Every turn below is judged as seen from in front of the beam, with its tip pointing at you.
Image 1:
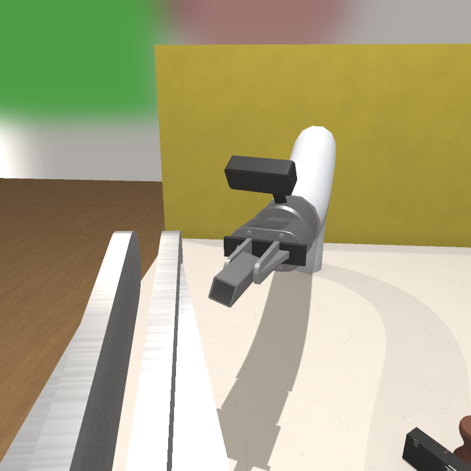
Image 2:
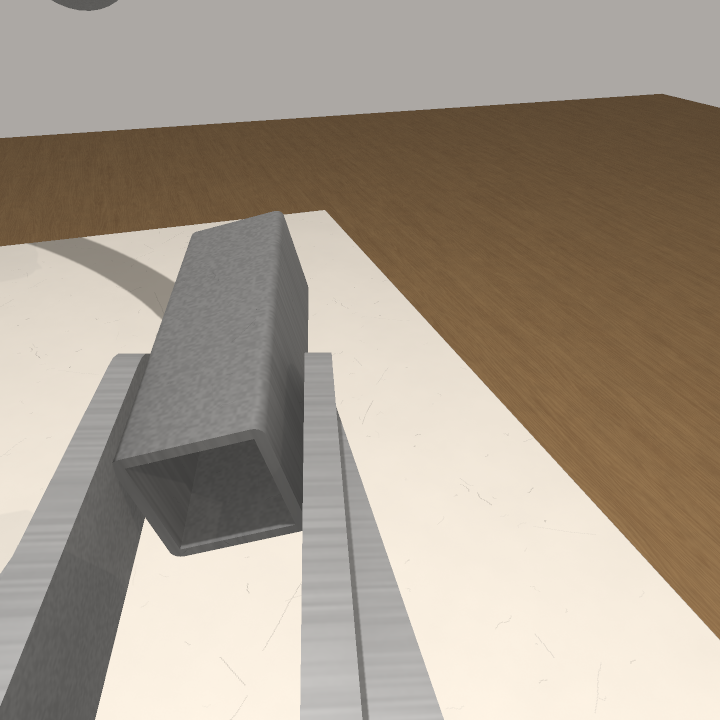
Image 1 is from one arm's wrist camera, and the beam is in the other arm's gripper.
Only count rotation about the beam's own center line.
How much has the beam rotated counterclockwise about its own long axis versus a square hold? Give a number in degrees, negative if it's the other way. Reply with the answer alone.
-16
